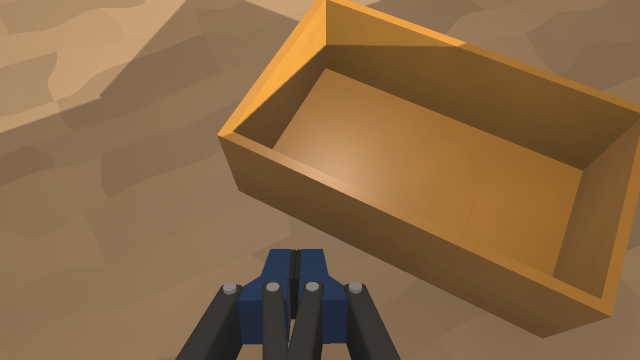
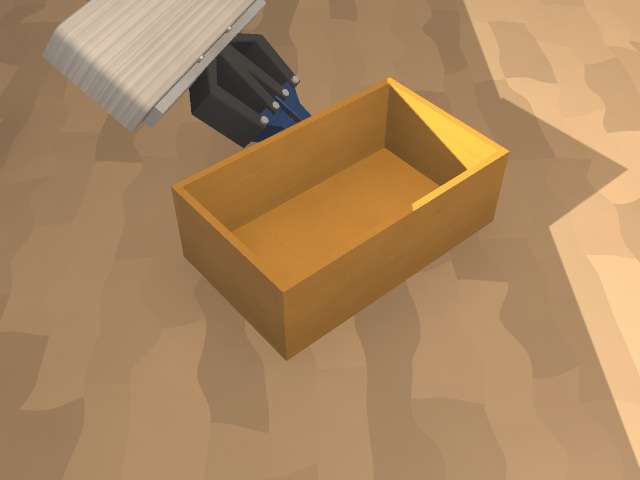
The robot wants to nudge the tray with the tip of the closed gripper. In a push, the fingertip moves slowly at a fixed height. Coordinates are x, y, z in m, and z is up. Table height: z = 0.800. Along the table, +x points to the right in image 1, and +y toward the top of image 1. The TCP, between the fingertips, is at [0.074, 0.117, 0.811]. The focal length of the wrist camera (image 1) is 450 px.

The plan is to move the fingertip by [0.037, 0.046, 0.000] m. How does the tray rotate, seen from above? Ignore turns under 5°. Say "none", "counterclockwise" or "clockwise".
clockwise

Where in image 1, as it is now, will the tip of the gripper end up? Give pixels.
[378, 171]

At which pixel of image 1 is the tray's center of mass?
[423, 161]

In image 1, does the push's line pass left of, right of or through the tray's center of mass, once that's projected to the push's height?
Left of it
